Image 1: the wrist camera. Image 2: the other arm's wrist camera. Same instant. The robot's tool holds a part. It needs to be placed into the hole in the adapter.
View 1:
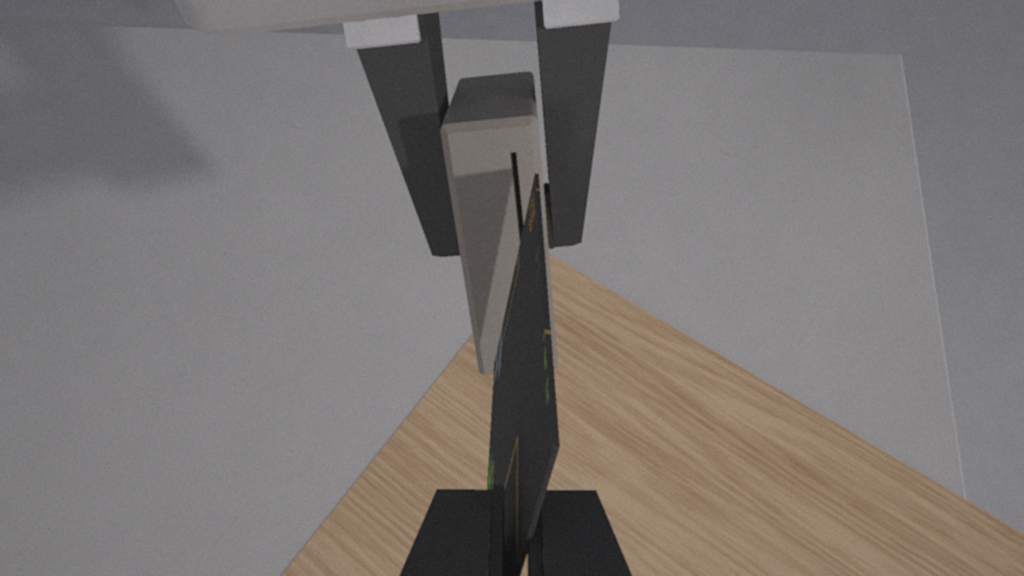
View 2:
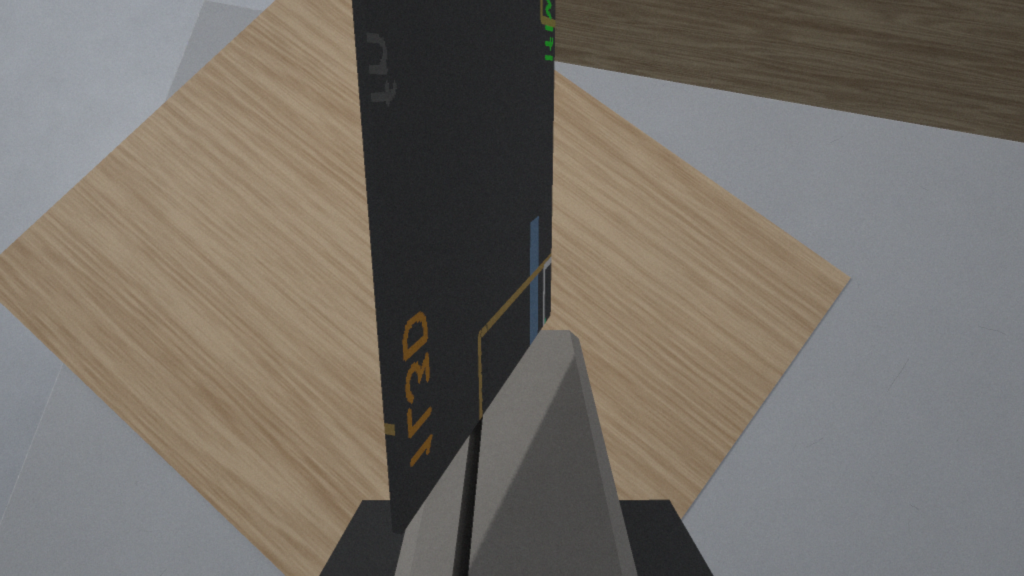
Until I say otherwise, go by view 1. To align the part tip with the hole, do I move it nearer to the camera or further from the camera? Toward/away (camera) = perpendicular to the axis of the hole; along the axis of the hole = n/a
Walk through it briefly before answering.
View 1: tip at (514, 276), hole at (524, 257)
View 2: tip at (496, 391), hole at (474, 440)
Let g be the gap along the axis, d the offset away from view 1's camera, and s the offset to the right in view 1
s ≈ -2.4 mm
In view 1 it looks 4.6 mm out along the axis: 0.46 g + 0.89 d + 0.01 s = 4.6
In view 2 it looks 5.7 mm out along the axis: 0.85 g + 0.52 d + 0.09 s = 5.7
Solving: g = 5.5 mm, d = 2.3 mm
Final answer: Nearer

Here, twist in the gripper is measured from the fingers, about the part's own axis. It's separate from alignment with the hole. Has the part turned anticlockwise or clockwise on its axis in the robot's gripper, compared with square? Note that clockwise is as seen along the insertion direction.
Clockwise

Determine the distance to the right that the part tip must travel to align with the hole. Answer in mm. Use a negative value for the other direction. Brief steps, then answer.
Tip at (514, 276), hole at (524, 257)
Gap along the axis ≈ 5.5 mm
Pushed straight in, it lands at (514, 265)
Its miss has a component of 9.5 px to the left
Scale that way ≈ 3.96 px/mm
Offset = 9.5 / 3.96 = 2.4 mm
Final answer: 2.4

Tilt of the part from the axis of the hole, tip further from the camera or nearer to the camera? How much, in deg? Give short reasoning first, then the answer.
If it were straight, the part would be seen about 29° from end-on
It's seen about 29° from end-on
Its tail end leans 29 - 29 = 0°
Final answer: 0°

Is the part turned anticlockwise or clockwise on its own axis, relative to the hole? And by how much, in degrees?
Clockwise, 16°
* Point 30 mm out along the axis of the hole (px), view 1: (525, 322)
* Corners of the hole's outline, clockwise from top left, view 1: (510, 156), (516, 155), (535, 342), (530, 343)
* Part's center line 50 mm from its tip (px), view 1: (512, 412)
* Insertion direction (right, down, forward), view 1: [0.01, -0.50, 0.87]
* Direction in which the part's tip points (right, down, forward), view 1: [0.01, -0.50, 0.87]
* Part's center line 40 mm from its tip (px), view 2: (491, 42)
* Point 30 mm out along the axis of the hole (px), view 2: (468, 196)
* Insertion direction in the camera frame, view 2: [0.00, 0.95, 0.31]
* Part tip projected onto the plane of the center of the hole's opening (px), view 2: (496, 430)
